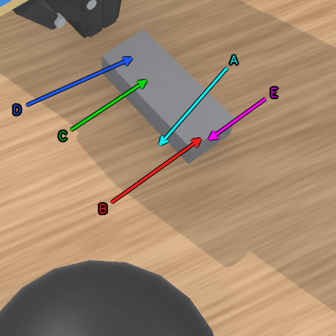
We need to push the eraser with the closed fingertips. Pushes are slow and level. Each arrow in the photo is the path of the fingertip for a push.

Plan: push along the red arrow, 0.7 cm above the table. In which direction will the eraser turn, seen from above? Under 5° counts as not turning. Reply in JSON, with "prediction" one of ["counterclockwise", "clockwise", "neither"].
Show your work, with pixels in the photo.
The push goes from (112, 202) to (199, 139).
In the photo, it goes mostly right.
The center of mass is at (165, 94).
The push's line passes below the center of mass.
Pushing right, below the center of mass, turns it counterclockwise.
Answer: {"prediction": "counterclockwise"}
